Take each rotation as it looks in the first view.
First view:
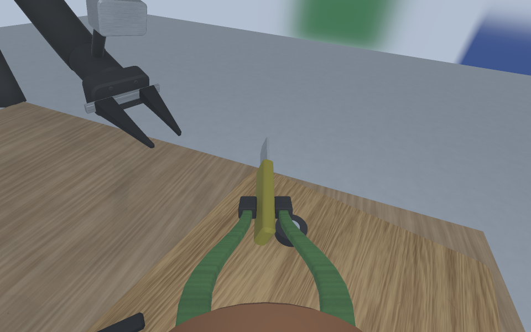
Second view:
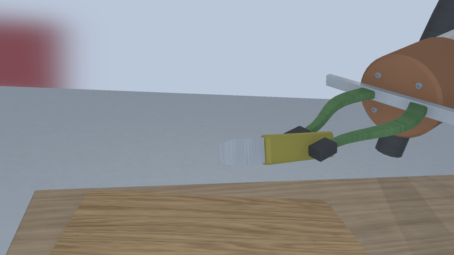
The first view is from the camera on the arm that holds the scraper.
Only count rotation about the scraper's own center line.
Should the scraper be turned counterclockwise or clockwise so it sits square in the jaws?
counterclockwise
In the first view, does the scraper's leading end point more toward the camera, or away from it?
away
